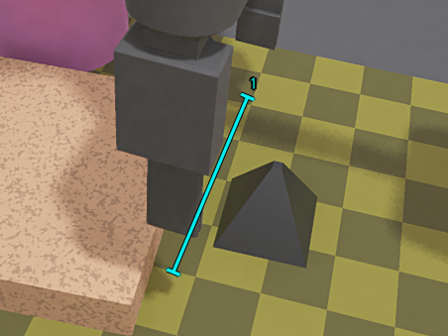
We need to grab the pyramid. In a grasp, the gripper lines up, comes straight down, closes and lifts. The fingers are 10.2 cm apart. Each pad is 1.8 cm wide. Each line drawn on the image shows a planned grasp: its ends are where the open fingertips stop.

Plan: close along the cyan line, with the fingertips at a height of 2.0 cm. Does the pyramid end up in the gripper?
No.
